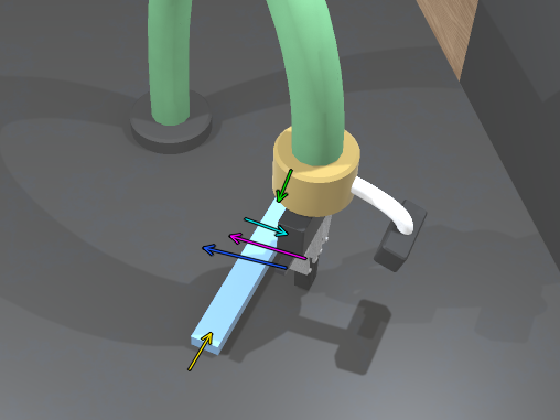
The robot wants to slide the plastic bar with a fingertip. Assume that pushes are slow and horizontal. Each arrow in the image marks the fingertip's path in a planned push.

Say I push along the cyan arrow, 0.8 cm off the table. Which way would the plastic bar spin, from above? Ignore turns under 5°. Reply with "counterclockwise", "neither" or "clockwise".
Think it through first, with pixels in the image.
The push goes from (245, 219) to (286, 233).
In the image, it goes mostly right.
The center of mass is at (253, 262).
The push's line passes above the center of mass.
Pushing right, above the center of mass, turns it clockwise.
Answer: clockwise
